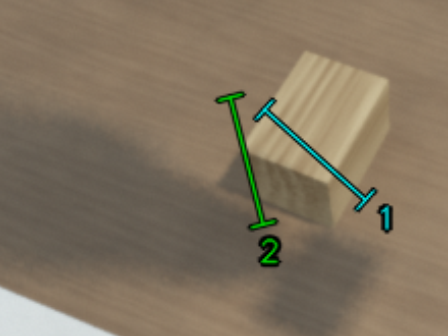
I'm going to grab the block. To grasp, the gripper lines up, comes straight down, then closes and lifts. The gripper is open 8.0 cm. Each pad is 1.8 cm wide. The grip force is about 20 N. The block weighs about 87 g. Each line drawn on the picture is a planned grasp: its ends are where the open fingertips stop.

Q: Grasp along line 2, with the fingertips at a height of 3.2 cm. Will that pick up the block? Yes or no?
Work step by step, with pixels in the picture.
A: Open fingertips: (230, 97) and (263, 224)
Way in: clear.
The fingers overlap it by 1.1 cm from their tips.
They meet a corner or a slope.
That's too steep for friction to hold.
Answer: No
